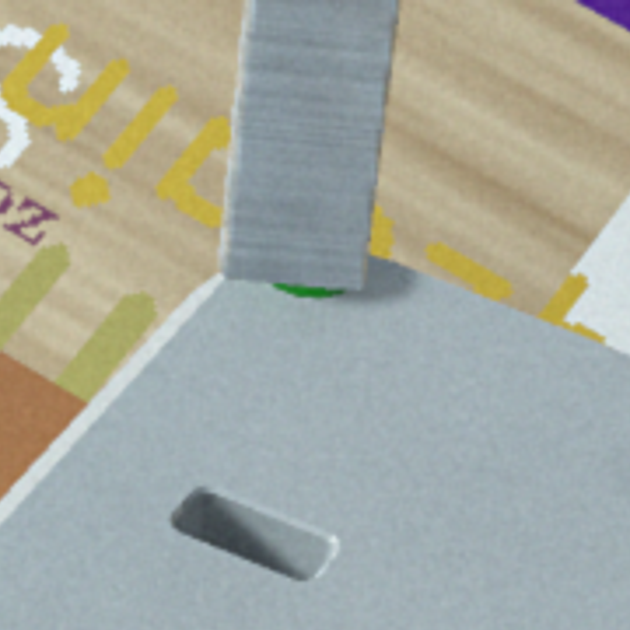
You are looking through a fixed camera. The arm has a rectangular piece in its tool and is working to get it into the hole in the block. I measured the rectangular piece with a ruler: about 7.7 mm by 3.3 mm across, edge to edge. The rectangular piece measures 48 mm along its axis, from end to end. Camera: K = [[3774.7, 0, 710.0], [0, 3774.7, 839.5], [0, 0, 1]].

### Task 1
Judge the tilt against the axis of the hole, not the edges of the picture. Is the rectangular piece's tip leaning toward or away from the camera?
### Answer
It's leaning toward the camera.
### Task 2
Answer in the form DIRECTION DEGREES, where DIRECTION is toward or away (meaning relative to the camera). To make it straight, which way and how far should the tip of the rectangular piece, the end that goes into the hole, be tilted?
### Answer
away 4
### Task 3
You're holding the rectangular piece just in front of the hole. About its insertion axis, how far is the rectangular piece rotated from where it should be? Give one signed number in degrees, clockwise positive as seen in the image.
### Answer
-27°
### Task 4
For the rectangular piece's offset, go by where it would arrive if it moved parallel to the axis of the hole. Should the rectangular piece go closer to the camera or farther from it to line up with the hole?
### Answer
Closer
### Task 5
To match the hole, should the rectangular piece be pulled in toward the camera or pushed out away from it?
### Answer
Pulled in
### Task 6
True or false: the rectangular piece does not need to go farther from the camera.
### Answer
True
